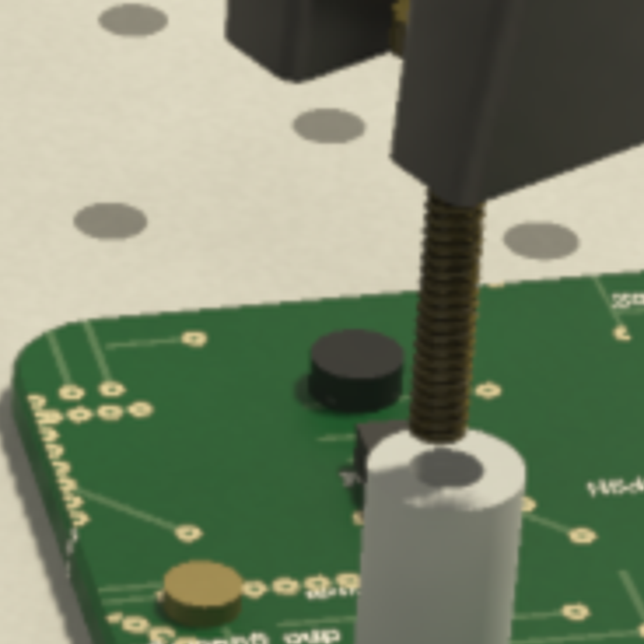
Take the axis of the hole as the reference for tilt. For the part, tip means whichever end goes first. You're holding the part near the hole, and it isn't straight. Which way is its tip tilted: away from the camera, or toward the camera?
toward

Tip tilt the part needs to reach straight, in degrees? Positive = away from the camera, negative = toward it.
+3°

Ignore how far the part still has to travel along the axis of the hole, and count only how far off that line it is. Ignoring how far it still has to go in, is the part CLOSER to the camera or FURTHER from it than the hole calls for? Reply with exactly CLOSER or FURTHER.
CLOSER

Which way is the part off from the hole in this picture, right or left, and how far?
Left, 0.6 mm

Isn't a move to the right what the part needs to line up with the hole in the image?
Yes
